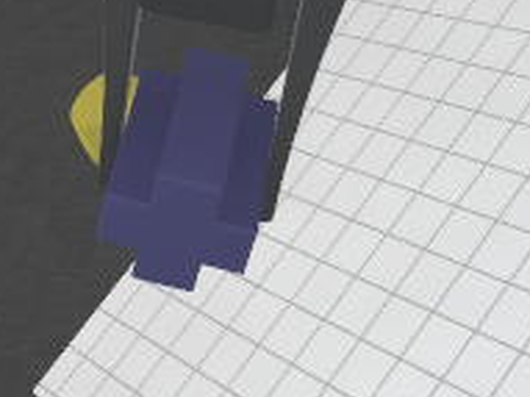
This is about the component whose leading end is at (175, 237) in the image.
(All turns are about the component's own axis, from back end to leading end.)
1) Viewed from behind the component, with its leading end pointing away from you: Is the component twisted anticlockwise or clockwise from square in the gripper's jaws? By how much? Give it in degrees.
anticlockwise, 5 degrees
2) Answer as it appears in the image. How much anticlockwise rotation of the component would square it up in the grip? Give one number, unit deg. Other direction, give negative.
+5
